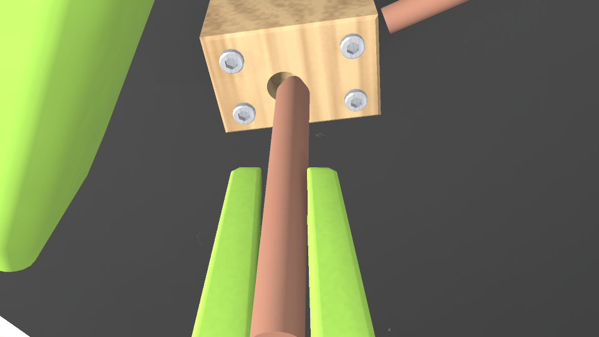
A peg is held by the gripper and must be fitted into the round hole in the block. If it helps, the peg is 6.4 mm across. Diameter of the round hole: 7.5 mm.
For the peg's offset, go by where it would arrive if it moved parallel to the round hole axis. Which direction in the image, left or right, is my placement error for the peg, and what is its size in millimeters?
Right, 2 mm

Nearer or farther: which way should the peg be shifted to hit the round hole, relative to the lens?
Farther

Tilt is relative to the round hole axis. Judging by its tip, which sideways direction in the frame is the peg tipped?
Right

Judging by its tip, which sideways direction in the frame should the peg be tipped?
Left

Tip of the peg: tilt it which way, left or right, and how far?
3° to the left
